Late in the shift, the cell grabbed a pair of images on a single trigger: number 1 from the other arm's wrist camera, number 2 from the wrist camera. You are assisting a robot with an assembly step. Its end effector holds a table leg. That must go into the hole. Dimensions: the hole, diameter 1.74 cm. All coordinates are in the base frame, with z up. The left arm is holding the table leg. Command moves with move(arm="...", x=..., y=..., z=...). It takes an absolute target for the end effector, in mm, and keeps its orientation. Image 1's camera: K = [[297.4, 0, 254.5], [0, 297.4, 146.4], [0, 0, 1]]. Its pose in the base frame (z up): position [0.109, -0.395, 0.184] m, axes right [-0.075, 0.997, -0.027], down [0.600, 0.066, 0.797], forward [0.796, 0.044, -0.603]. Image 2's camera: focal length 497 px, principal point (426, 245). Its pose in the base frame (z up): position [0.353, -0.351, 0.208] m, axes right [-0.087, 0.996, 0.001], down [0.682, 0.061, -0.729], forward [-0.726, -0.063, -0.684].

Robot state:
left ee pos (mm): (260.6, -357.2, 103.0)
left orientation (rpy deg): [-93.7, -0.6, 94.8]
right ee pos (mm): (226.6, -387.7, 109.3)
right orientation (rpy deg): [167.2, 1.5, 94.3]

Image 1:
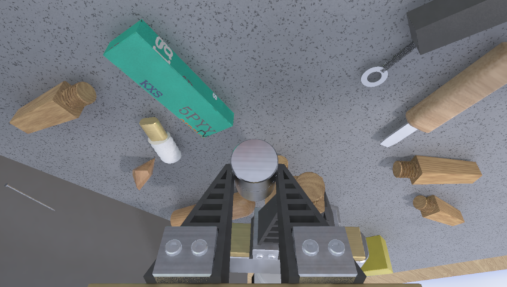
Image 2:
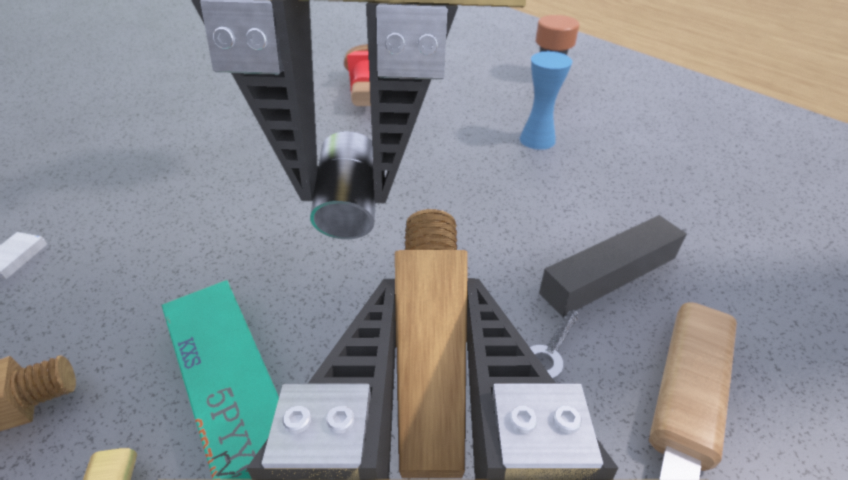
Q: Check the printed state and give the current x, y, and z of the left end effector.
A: (260.6, -357.2, 103.0)
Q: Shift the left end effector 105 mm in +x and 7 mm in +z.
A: move(arm="left", x=365.6, y=-357.2, z=110.0)
